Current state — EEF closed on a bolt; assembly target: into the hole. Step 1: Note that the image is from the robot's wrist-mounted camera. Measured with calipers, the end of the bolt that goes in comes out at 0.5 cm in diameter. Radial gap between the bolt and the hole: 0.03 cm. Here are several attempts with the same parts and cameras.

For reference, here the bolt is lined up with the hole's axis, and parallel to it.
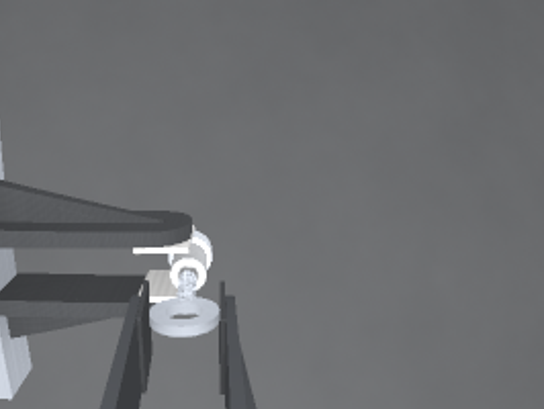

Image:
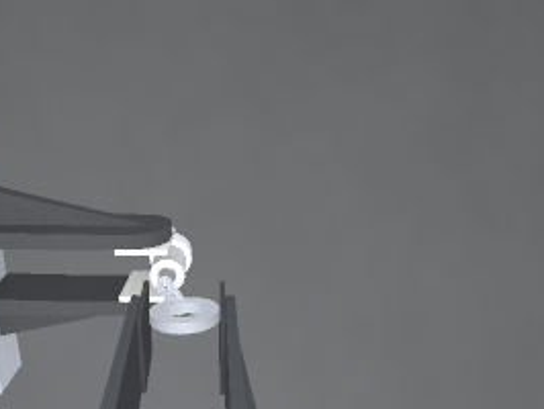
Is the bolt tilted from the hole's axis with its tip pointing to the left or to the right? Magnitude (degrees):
left, 14°
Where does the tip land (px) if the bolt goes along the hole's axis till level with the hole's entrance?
[166, 271]

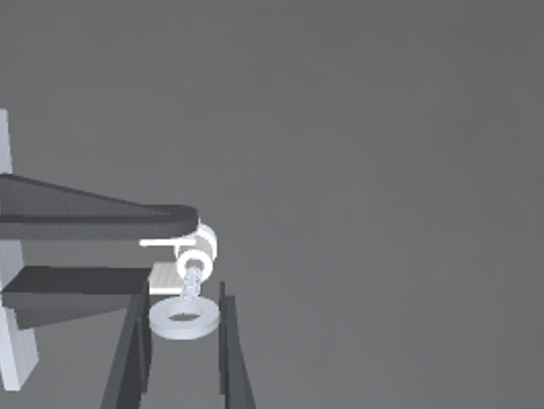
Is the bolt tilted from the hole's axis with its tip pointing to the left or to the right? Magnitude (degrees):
right, 4°
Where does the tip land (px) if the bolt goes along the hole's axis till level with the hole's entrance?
[194, 266]

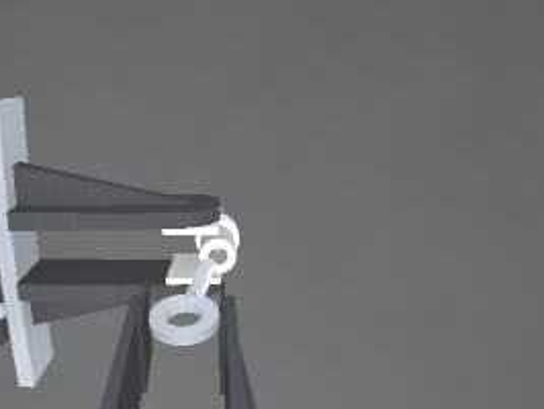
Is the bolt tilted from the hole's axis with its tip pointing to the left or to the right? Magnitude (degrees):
right, 14°
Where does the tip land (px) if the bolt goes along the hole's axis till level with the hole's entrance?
[208, 259]

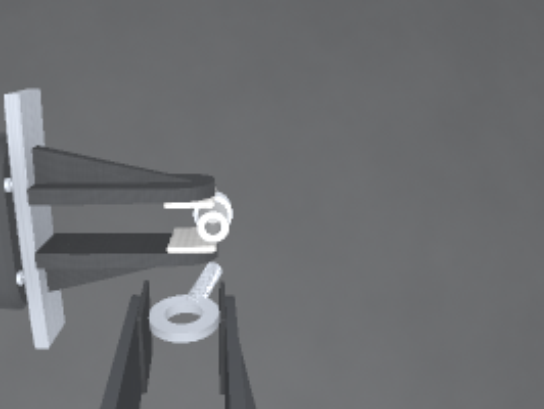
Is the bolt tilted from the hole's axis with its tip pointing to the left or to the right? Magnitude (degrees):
right, 17°
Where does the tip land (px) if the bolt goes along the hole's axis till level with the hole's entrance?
[213, 236]

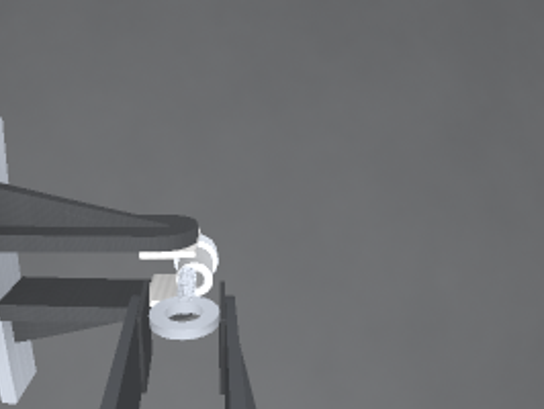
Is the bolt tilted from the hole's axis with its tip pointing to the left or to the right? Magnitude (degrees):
0°
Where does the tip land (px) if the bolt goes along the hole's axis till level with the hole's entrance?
[187, 272]

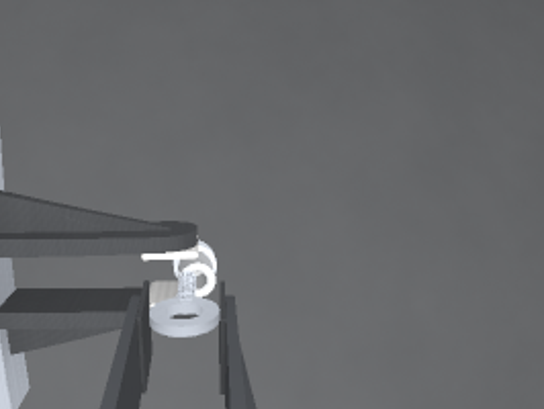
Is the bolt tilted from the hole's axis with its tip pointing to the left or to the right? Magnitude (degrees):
right, 5°
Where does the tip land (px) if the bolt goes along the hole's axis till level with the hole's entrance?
[187, 276]

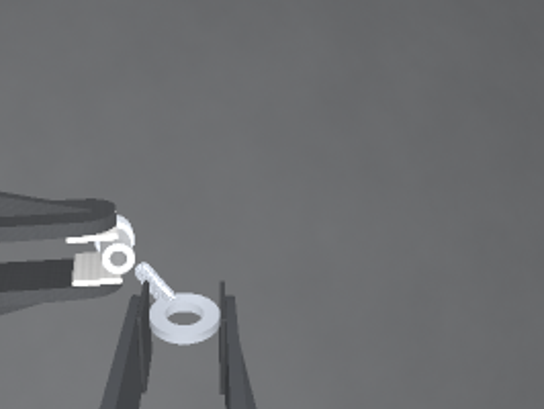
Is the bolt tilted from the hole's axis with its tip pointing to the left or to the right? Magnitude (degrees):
left, 16°
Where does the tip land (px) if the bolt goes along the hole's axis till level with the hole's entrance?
[133, 239]
